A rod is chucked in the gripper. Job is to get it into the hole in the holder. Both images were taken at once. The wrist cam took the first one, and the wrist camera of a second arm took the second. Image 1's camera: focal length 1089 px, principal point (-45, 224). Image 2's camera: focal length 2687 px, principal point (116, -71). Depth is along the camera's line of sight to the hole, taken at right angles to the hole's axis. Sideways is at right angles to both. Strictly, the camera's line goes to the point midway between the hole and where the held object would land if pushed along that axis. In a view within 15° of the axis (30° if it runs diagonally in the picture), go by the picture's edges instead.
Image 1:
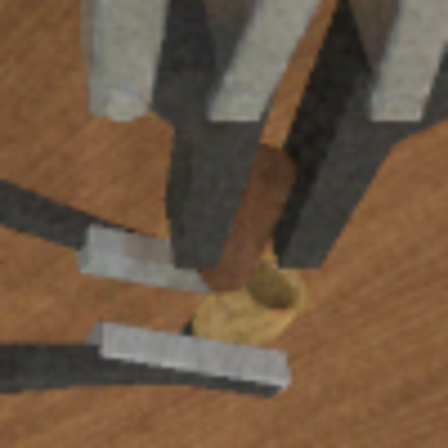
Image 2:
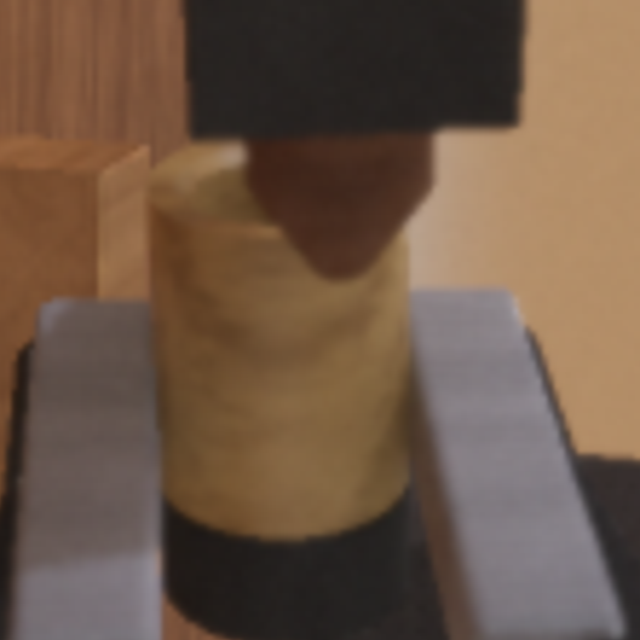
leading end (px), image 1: (216, 287)
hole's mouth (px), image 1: (271, 284)
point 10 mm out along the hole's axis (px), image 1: (299, 253)
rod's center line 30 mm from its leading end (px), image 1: (262, 177)
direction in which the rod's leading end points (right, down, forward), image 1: [-0.04, 0.59, 0.80]
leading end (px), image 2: (340, 264)
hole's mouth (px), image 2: (276, 182)
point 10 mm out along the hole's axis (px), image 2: (272, 3)
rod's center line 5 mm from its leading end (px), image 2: (339, 180)
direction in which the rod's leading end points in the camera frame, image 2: [0.05, 0.86, 0.51]
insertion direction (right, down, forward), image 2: [0.04, 0.95, 0.31]
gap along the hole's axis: 0.4 mm
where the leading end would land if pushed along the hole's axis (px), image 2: (340, 272)
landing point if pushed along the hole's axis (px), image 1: (215, 288)

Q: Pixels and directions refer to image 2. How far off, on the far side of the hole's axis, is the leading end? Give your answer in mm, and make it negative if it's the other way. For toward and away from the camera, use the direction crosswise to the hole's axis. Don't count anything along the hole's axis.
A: -10.9

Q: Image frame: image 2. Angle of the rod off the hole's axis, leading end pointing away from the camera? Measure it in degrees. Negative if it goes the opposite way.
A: 12.5

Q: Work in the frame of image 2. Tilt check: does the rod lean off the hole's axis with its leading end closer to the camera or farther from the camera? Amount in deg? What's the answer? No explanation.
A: farther, 12.5 deg

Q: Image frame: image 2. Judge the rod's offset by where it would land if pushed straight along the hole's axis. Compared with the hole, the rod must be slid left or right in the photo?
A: Left

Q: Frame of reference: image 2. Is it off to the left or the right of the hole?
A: right
